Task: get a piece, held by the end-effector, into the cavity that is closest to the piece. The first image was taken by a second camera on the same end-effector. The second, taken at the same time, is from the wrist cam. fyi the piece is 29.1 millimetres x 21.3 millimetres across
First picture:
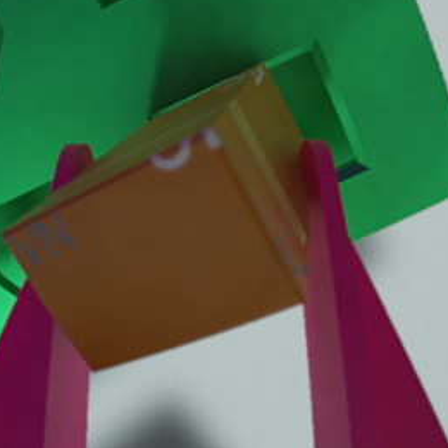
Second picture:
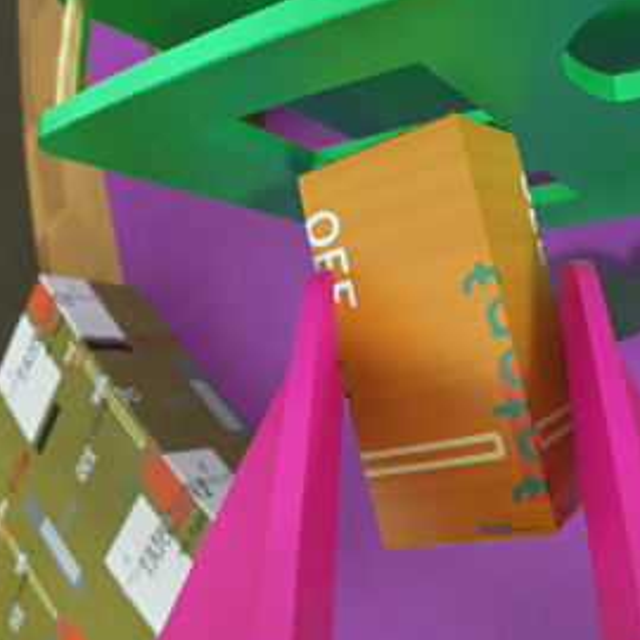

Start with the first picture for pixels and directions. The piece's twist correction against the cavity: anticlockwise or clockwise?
The twist correction is clockwise.

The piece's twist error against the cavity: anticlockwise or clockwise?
The twist error is anticlockwise.

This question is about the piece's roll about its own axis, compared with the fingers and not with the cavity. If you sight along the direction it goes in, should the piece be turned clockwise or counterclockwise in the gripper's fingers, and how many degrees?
Clockwise, 28 degrees

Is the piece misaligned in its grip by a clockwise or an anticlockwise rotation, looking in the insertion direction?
Anticlockwise

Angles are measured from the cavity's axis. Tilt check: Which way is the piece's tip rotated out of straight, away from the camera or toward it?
The tip is rotated 5° away from the camera.

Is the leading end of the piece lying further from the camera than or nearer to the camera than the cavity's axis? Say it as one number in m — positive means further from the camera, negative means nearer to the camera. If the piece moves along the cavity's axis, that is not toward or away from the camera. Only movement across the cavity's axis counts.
-0.004
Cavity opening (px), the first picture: (262, 143)
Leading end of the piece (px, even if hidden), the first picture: (226, 136)
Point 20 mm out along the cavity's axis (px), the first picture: (269, 177)
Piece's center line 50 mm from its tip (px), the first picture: (166, 232)
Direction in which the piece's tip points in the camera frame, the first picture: [0.18, -0.25, 0.95]
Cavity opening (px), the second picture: (355, 130)
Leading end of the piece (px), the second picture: (407, 151)
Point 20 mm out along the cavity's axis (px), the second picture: (361, 254)
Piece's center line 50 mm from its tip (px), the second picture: (479, 457)
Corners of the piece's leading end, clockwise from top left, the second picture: (302, 173), (453, 112), (508, 132), (371, 182)
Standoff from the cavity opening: 0.003 m
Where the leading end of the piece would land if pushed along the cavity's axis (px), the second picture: (405, 132)
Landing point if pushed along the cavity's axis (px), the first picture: (226, 131)

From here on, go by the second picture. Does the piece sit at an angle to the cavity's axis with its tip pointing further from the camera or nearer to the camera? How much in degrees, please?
Nearer, 3 deg

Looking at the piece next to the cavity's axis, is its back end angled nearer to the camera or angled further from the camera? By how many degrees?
Further, 3 deg
